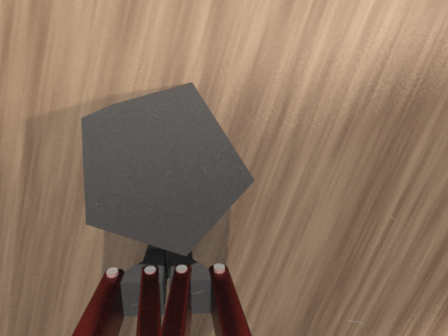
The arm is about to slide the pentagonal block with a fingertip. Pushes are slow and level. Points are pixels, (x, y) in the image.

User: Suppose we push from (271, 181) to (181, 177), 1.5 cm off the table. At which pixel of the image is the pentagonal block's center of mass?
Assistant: (165, 159)

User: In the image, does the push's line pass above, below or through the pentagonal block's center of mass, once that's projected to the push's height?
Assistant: Below it

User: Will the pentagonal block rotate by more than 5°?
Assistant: Yes
